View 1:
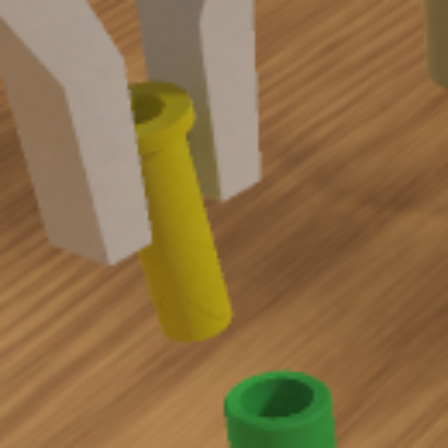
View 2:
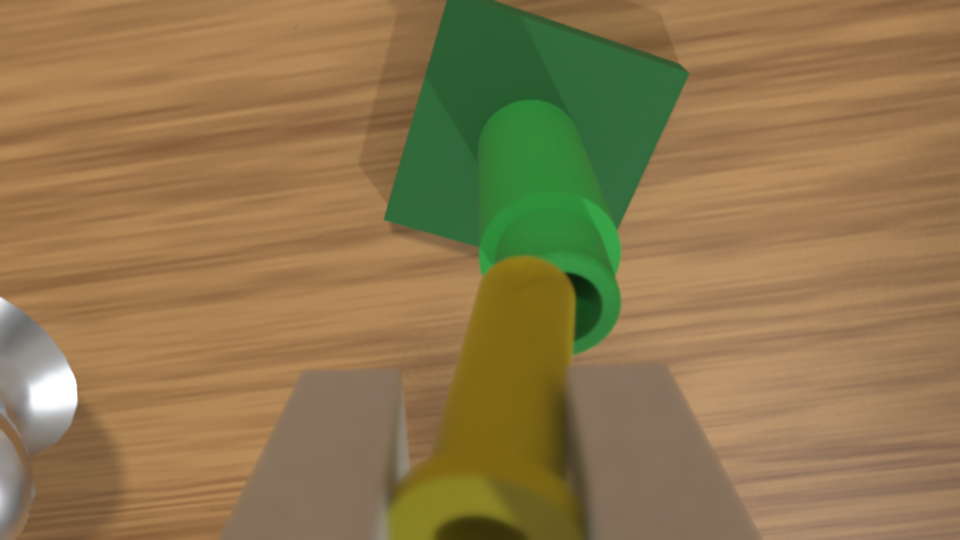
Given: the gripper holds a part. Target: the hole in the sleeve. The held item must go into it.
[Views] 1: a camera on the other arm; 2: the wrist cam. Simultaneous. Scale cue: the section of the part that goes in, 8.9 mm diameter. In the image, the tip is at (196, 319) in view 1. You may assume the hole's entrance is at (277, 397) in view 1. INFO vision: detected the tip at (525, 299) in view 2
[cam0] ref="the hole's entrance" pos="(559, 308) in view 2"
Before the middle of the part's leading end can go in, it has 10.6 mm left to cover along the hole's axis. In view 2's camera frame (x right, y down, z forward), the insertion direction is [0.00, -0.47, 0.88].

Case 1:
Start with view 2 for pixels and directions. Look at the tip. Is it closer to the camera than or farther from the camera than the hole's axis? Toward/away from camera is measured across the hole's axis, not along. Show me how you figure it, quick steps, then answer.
View 2: tip at (525, 299), hole at (559, 308)
View 1: tip at (196, 319), hole at (277, 397)
Let g be the gap along the axis, d the offset away from view 2's camera, and s the offset to the right in view 2
s ≈ -3.2 mm
In view 2 it looks -1.4 mm out along the axis: 0.54 g + 0.84 d + 0.03 s = -1.4
In view 1 it looks 10.2 mm out along the axis: 0.85 g - 0.3 d + 0.43 s = 10.2
Solving: g = 10.7 mm, d = -8.4 mm
Answer: closer
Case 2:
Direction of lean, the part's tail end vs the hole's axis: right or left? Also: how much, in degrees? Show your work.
Tip at (525, 299)
20 mm back along its center line: (500, 452)
If it were straight, that would be at (544, 455)
The difference has a component of 43.2 px left
At about 14.95 px/mm, that's 43.2 / 14.95 = 2.9 mm
Its tail end leans asin(2.9 / 20) = 8° that way, so its tip points right
Answer: 8° left
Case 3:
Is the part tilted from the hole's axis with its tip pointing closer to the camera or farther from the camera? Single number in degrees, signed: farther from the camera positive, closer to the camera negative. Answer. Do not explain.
2
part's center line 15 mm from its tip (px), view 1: (166, 213)
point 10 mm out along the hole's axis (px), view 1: (269, 326)
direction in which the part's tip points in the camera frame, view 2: [0.14, -0.47, 0.87]
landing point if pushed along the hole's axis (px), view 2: (519, 246)
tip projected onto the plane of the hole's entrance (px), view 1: (206, 394)
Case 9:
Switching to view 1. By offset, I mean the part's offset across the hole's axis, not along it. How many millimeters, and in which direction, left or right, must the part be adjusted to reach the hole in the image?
8.6 mm, right
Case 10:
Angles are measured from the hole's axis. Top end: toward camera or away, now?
toward
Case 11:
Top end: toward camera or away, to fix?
away
